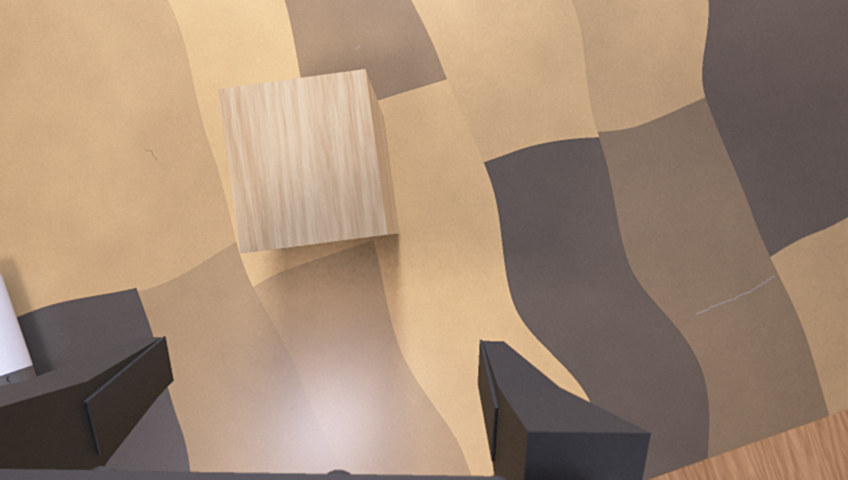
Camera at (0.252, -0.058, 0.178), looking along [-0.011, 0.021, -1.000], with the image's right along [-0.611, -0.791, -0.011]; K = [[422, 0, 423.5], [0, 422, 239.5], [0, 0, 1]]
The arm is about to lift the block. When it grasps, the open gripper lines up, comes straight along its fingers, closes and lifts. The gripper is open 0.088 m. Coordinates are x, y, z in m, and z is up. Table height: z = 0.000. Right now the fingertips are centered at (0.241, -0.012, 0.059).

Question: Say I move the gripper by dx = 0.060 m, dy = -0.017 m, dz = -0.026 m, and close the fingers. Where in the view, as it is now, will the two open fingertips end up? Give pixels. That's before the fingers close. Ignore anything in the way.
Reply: (146, 170) and (401, 171)

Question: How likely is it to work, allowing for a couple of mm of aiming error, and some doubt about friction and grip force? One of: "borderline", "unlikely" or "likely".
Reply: likely
